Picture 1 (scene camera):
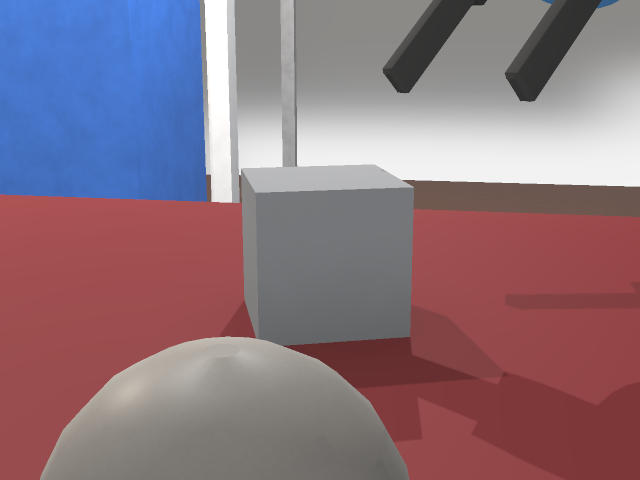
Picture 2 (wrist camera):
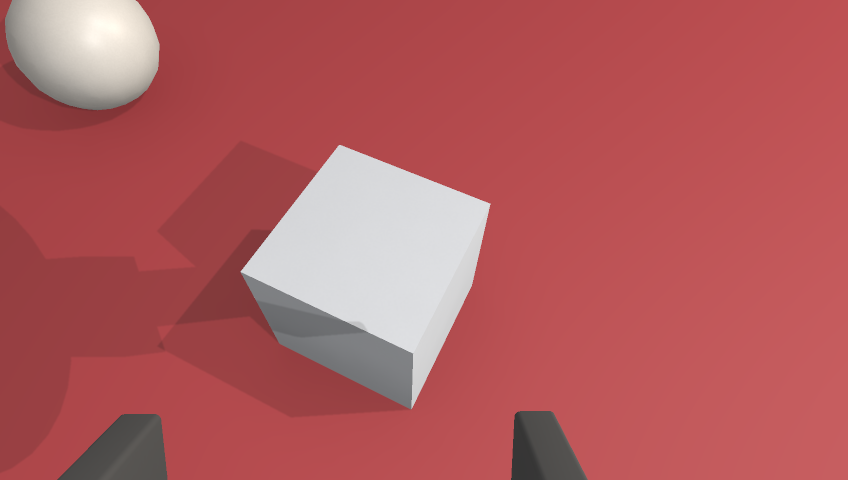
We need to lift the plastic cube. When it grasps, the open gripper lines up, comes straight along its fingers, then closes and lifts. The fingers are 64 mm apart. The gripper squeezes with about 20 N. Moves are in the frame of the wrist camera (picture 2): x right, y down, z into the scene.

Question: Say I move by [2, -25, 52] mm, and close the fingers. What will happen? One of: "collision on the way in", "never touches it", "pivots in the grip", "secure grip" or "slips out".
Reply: slips out

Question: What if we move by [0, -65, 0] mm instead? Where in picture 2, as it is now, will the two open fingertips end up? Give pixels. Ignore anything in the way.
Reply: [169, 96] and [510, 100]

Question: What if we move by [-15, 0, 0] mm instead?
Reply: [87, 447] and [430, 444]

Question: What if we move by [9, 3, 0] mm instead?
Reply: [216, 465] and [556, 462]

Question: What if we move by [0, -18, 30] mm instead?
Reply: [228, 322] and [490, 322]
